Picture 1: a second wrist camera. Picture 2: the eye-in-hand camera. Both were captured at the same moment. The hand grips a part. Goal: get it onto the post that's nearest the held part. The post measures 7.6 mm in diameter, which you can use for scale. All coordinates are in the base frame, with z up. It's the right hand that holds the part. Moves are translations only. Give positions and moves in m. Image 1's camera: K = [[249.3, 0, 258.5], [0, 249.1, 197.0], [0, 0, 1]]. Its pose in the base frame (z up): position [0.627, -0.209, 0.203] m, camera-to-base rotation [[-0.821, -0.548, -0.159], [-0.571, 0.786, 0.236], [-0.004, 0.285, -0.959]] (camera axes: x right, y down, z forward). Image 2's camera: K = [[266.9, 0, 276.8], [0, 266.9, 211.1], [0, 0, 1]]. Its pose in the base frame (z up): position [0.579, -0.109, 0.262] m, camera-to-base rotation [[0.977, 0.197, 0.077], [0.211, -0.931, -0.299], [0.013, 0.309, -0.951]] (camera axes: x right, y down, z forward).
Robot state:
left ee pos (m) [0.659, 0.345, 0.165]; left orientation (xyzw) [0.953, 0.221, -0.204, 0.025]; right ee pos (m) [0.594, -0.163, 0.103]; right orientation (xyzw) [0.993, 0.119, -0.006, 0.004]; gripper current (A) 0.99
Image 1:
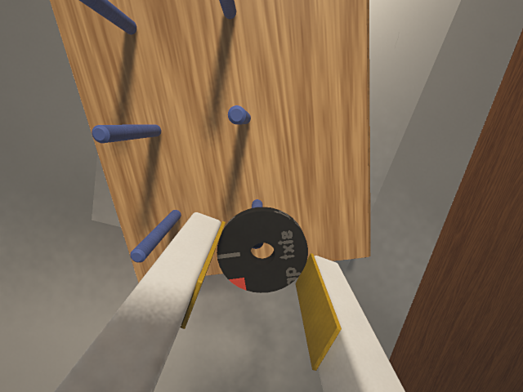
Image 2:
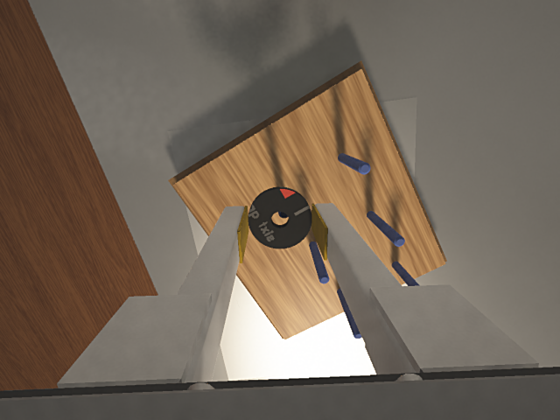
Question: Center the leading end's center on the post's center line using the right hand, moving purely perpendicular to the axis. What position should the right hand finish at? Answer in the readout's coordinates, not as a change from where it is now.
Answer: [0.597, -0.162, 0.103]
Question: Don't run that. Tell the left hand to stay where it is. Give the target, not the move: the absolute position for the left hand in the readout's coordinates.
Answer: [0.659, 0.345, 0.165]
